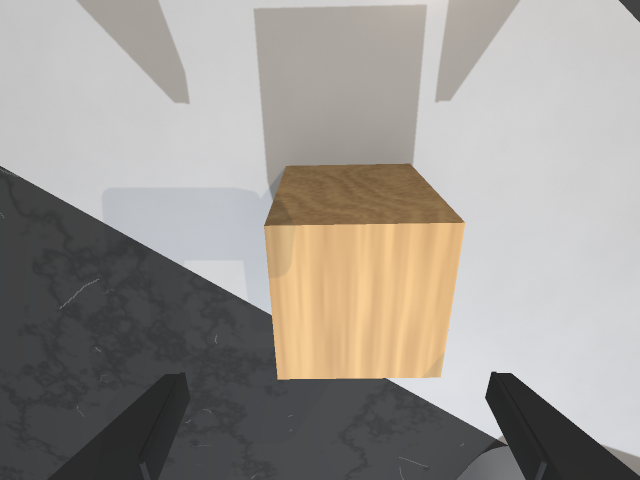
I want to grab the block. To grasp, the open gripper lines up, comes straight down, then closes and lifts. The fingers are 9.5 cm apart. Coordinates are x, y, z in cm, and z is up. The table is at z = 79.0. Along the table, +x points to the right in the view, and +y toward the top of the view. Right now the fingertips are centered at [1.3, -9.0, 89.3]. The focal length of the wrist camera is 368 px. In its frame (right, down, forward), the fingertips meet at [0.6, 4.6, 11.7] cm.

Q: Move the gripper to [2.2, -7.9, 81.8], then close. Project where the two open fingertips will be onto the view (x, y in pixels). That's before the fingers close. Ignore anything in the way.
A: [254, 249] and [449, 249]

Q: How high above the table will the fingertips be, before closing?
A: 2.8 cm

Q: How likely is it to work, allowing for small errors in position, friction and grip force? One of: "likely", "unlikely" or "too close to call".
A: likely

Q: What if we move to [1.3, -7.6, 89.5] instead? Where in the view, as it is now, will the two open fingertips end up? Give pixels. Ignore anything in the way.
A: [179, 355] and [498, 354]

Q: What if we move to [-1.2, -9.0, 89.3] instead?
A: [111, 384] and [410, 384]

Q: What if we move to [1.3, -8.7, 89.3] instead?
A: [186, 378] and [489, 377]

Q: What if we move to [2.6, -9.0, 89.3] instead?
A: [230, 385] and [530, 384]

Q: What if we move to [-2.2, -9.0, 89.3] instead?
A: [80, 384] and [379, 384]

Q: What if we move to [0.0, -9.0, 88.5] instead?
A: [159, 365] and [439, 364]

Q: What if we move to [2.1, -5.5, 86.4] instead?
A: [224, 246] and [496, 244]
